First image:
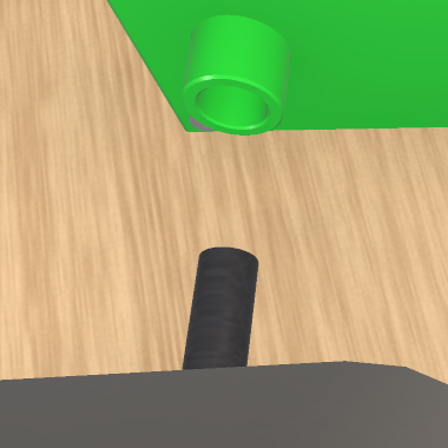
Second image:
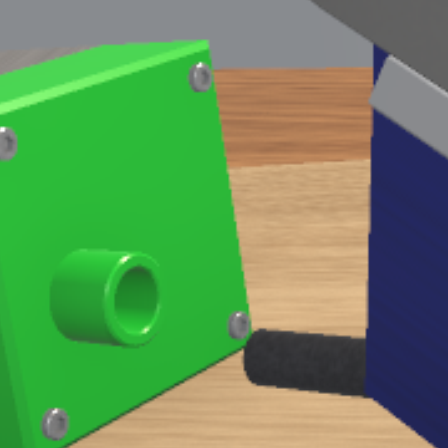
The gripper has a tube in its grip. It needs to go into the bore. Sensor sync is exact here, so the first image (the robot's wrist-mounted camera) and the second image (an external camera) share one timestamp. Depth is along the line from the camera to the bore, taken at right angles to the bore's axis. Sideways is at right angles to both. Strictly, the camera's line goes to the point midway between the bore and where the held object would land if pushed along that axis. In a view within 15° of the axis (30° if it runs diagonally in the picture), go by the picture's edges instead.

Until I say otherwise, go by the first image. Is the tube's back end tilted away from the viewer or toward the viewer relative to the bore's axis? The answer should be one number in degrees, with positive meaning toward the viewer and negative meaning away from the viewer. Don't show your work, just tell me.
0
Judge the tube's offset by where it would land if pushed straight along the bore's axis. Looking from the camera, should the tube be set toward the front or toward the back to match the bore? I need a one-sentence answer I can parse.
It should be set toward the front.
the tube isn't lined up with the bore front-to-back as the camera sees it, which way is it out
back, away from the camera
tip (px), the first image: (229, 260)
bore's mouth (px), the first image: (233, 108)
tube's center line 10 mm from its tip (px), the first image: (220, 322)
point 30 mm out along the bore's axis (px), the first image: (207, 286)
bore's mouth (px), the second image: (138, 300)
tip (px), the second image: (260, 357)
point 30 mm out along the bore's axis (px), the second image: (298, 314)
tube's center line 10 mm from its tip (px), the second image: (317, 362)
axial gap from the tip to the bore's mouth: 22.3 mm
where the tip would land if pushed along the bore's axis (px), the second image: (144, 344)
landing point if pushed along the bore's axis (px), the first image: (245, 136)
